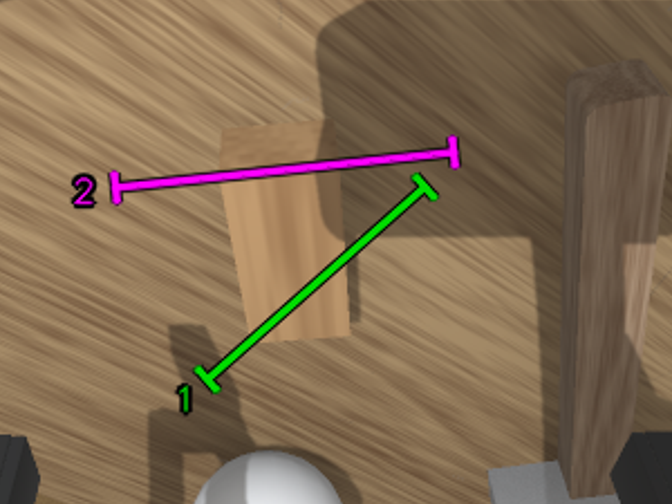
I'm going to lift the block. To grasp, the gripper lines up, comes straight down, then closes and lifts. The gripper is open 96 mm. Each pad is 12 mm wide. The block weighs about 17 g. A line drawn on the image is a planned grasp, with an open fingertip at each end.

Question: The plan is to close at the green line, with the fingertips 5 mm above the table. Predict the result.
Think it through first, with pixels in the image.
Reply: Open fingertips: [207, 379] and [424, 187]
Way in: clear.
The fingers overlap it by 13 mm from their tips.
They meet a corner or a slope.
That's too steep for friction to hold.
Answer: It slips out as the fingers close.
